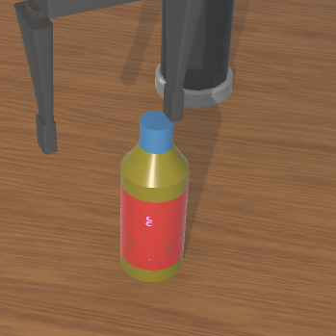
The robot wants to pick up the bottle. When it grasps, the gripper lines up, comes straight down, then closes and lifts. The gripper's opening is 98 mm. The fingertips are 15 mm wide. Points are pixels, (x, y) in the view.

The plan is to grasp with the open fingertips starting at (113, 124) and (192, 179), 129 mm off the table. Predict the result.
It's held firmly, and lifts cleanly.
